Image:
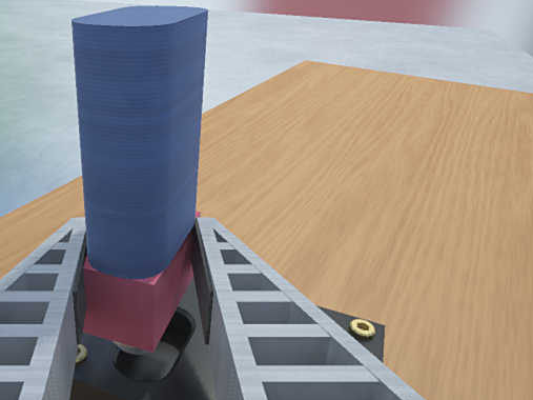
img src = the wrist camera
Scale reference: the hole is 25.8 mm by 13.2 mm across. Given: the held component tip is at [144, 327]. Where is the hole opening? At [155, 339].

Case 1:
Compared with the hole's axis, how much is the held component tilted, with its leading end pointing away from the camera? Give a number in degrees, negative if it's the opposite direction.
-1
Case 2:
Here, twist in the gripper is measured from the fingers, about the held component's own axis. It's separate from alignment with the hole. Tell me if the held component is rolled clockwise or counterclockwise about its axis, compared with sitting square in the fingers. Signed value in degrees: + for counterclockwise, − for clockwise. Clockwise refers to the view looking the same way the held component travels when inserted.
-22
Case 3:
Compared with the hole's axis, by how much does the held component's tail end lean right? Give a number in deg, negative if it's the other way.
-1
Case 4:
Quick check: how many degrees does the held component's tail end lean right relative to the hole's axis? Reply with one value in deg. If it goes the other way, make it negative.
-1
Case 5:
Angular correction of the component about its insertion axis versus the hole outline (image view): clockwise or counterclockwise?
clockwise
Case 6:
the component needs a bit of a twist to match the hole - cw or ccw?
cw
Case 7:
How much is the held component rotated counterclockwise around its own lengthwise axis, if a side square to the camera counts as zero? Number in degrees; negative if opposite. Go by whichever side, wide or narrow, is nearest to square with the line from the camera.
-22
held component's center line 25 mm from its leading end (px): [144, 239]
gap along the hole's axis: 0.4 cm
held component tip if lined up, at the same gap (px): [156, 328]
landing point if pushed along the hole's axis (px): [144, 338]
